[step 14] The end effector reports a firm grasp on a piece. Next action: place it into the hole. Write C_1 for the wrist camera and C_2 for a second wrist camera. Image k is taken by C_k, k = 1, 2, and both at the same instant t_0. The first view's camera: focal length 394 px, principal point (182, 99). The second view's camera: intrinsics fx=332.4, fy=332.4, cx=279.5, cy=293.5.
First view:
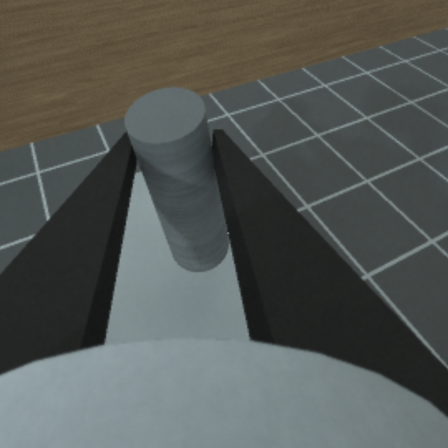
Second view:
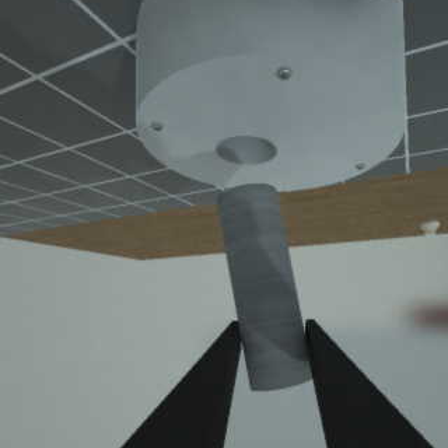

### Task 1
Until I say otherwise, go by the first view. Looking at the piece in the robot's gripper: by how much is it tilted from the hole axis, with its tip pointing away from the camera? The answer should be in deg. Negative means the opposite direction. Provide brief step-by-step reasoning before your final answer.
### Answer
Tip at (199, 243)
50 mm back along its center line: (179, 168)
If it were straight, that would be at (203, 162)
The difference has a component of 6.1 px towards the camera
At about 2.11 px/mm, that's 6.1 / 2.11 = 2.9 mm
Its rear end leans asin(2.9 / 50) = 3° that way, so its tip points away from the camera
So: 3
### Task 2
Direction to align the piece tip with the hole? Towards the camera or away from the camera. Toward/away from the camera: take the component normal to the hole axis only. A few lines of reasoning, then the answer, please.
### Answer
The first view: tip at (199, 243), hole at (198, 244)
The second view: tip at (246, 196), hole at (246, 151)
Let g be the gap along the axis, d the offset away from the first view's camera, and s the offset to the right in the first view
s ≈ 0.5 mm
In the first view it looks 0.4 mm out along the axis: 0.54 g + 0.84 d = 0.4
In the second view it looks 17.0 mm out along the axis: 0.9 g + 0.43 d - 0.01 s = 17.0
Solving: g = 26.9 mm, d = -16.8 mm
So: away
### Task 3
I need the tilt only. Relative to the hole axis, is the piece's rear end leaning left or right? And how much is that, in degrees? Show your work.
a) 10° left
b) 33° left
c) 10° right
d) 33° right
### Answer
Tip at (199, 243)
50 mm back along its center line: (179, 168)
If it were straight, that would be at (203, 162)
The difference has a component of 23.8 px left
At about 2.86 px/mm, that's 23.8 / 2.86 = 8.3 mm
Its rear end leans asin(8.3 / 50) = 10° that way, so its tip points right
So: a
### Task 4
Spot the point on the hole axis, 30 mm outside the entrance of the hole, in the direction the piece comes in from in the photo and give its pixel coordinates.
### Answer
(200, 207)
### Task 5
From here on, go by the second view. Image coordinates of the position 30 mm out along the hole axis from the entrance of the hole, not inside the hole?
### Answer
(247, 215)
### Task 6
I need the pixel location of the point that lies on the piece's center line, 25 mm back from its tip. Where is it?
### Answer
(258, 255)
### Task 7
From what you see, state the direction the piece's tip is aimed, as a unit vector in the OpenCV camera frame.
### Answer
[-0.19, -0.98, 0.08]
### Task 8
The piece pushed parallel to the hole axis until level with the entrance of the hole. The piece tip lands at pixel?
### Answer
(246, 132)
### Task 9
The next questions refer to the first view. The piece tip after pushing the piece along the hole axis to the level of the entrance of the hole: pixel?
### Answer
(198, 276)
